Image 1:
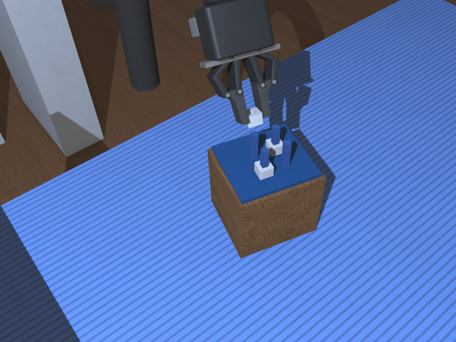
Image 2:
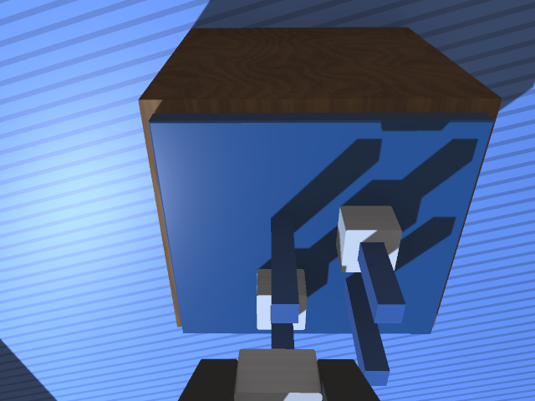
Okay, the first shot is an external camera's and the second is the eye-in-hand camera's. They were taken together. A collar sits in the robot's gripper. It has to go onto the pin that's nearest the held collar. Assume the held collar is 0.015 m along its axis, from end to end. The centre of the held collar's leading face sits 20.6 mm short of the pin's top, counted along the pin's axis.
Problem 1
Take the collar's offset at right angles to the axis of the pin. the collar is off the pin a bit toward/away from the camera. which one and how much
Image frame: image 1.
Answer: toward, 2 mm
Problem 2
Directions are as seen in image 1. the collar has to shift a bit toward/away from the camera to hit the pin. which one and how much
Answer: away, 2 mm
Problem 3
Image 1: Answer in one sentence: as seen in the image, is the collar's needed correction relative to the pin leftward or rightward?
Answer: Its needed correction is rightward.
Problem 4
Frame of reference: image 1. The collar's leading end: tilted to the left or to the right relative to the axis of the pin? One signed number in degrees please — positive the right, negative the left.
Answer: 6
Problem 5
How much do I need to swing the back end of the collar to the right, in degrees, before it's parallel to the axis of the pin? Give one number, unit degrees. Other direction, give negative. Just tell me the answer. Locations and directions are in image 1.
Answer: 6
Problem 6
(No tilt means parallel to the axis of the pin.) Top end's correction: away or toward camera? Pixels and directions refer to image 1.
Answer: toward
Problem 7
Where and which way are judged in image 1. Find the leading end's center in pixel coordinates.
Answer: (253, 122)
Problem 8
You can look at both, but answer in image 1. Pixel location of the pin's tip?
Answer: (254, 133)
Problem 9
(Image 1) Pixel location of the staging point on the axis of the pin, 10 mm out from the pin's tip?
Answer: (254, 127)
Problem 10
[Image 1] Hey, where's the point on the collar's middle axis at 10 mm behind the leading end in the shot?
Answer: (252, 115)
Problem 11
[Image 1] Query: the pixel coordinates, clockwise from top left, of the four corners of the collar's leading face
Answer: (243, 121), (257, 117), (263, 123), (249, 128)
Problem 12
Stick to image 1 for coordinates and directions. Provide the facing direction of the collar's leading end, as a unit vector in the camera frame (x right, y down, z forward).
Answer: [0.12, 0.81, 0.57]
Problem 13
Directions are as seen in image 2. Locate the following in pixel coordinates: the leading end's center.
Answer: (277, 379)
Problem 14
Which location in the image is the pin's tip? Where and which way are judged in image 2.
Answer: (285, 313)
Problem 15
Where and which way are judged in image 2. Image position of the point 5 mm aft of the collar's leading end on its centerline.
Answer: (277, 394)
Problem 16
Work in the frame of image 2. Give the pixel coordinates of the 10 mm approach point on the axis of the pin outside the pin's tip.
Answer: (286, 341)
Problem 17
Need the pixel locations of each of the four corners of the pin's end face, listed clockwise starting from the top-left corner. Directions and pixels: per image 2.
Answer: (271, 304), (299, 304), (298, 323), (271, 323)
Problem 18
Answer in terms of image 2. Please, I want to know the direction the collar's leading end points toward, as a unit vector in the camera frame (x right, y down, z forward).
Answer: [0.02, -0.31, 0.95]
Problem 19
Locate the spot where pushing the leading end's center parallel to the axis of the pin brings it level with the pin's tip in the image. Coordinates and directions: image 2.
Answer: (276, 317)
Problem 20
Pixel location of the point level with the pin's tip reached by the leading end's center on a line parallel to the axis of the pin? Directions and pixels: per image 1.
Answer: (252, 134)
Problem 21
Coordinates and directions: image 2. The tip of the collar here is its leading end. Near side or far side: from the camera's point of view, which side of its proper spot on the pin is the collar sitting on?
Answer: Far side
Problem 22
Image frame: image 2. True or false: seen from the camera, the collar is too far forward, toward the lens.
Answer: False
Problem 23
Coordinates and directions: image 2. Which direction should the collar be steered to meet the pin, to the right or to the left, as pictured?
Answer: It should be steered to the right.
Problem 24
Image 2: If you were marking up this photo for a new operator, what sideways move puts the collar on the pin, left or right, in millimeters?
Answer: Right, 3 mm
